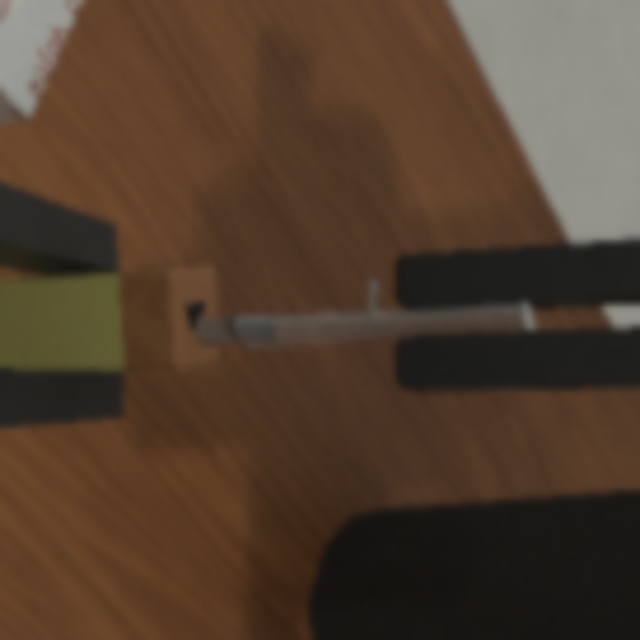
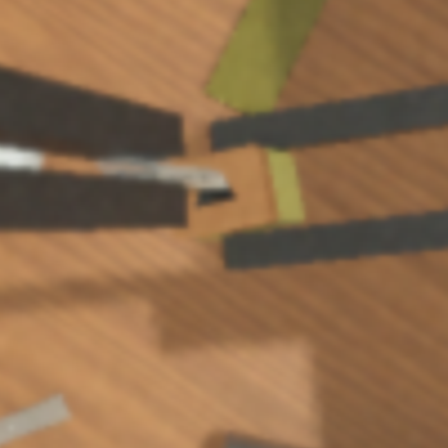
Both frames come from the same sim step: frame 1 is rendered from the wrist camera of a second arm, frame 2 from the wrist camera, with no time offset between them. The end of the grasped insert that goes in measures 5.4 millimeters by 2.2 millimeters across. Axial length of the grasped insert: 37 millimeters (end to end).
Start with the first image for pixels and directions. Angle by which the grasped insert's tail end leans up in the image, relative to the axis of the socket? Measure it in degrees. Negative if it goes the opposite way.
0
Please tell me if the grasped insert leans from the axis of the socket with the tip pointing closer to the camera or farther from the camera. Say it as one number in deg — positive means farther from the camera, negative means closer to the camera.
0
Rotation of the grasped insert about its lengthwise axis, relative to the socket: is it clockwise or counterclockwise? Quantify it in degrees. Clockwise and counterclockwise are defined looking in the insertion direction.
Unclear from this view: somewhere between 27° clockwise and 2° counterclockwise. A closer look or another angle would help.
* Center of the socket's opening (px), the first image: (195, 316)
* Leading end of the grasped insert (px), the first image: (202, 334)
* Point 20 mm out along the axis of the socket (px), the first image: (364, 307)
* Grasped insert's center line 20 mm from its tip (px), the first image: (372, 326)
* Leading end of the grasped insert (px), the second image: (210, 178)
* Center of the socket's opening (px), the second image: (214, 193)
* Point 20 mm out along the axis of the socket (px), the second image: (174, 190)
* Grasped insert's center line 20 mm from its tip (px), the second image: (169, 173)
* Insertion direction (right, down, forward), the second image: [0.32, -0.03, 0.95]
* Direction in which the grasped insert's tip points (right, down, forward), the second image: [0.32, -0.03, 0.95]
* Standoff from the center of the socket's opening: 0.8 mm
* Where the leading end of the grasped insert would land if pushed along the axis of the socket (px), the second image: (211, 179)
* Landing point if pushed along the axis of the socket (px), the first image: (196, 334)
